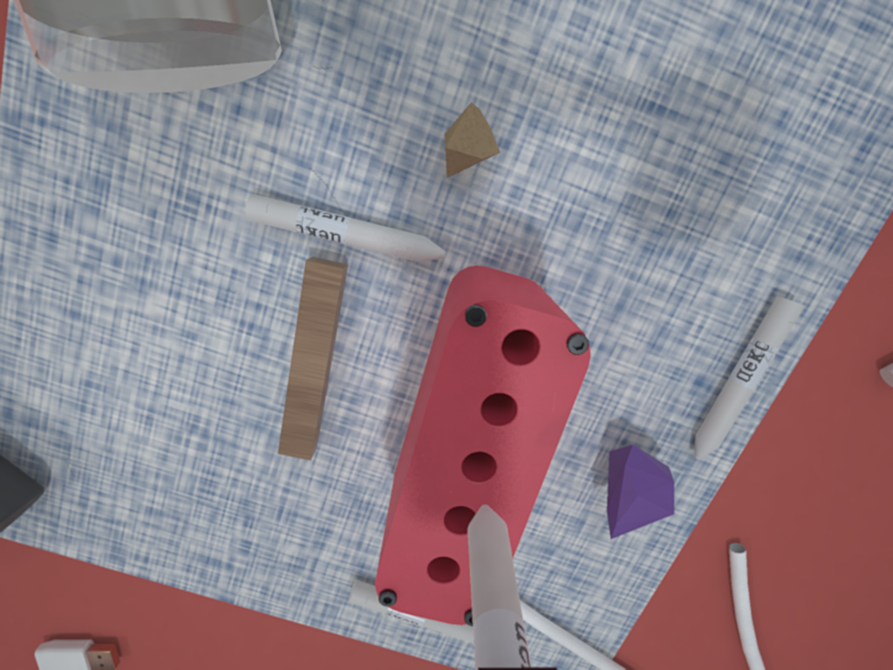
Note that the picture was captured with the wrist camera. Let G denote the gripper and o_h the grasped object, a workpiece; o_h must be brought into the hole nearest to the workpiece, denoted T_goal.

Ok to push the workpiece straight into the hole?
Yes. It's lined up and straight, so push it straight in.
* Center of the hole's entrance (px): [479, 467]
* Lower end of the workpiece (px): [485, 508]
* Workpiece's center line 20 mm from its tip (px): [491, 566]
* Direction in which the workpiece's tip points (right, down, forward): [0.01, -0.29, 0.96]
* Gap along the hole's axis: 19 mm
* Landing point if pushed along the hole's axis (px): [480, 467]
